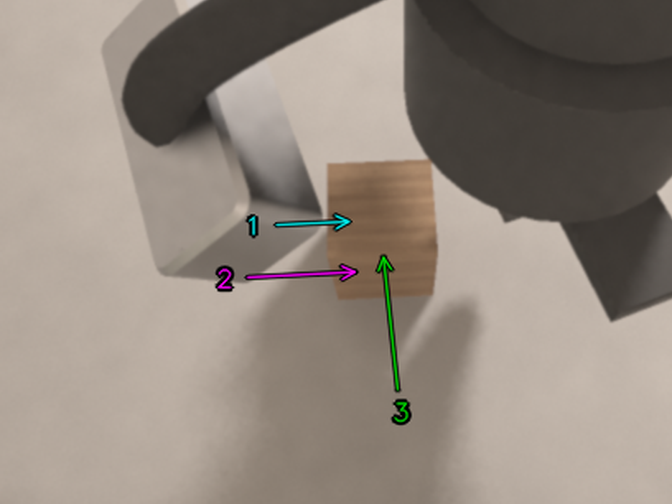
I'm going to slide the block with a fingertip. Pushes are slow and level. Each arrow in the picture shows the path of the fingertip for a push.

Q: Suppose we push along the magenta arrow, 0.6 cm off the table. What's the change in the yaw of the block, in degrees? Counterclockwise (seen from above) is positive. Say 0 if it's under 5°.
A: 18
